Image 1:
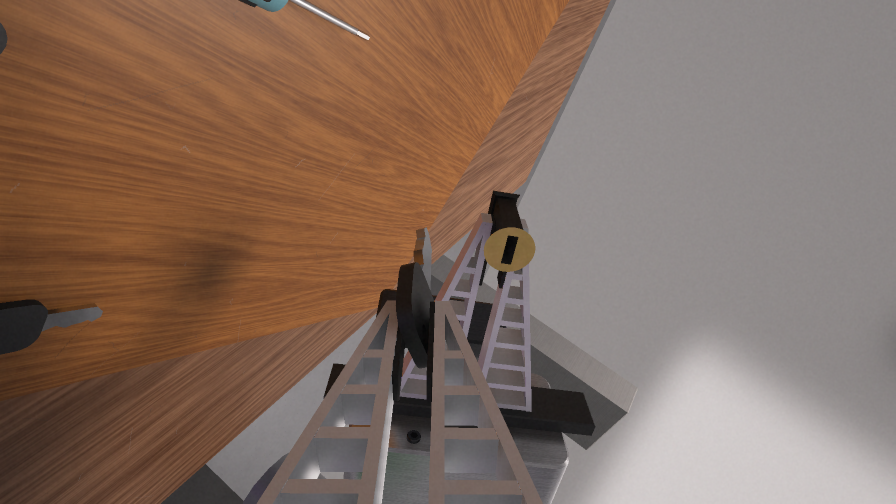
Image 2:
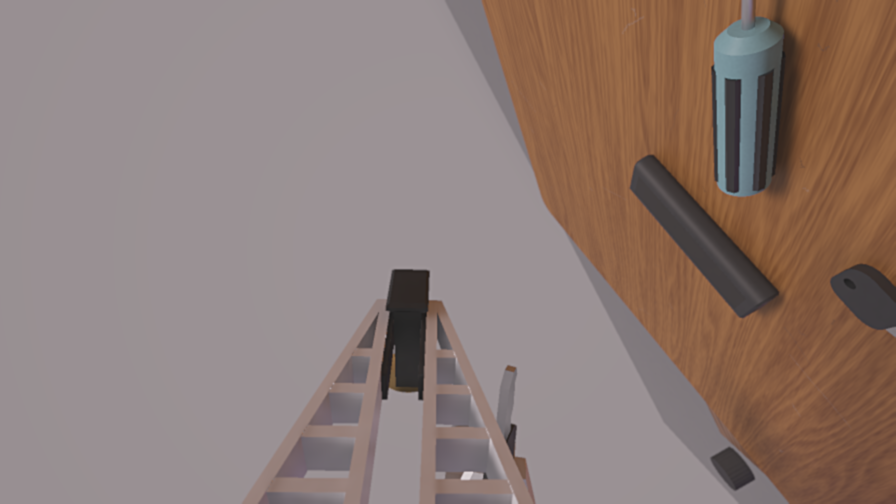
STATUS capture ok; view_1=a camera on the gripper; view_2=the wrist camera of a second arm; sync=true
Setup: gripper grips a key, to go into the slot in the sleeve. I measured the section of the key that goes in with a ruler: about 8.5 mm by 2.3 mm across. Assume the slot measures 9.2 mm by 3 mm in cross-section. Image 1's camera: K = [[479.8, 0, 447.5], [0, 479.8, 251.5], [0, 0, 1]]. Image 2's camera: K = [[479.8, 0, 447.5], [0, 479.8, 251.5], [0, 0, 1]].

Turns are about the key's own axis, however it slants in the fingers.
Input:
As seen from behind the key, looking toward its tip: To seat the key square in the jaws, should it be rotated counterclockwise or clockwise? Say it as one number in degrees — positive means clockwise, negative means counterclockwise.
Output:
+15
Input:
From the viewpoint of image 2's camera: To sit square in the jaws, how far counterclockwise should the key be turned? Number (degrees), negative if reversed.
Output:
+15
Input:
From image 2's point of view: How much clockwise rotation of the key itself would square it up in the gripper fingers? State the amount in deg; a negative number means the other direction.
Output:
-15
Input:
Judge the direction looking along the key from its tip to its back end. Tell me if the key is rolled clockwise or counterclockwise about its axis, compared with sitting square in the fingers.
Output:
clockwise
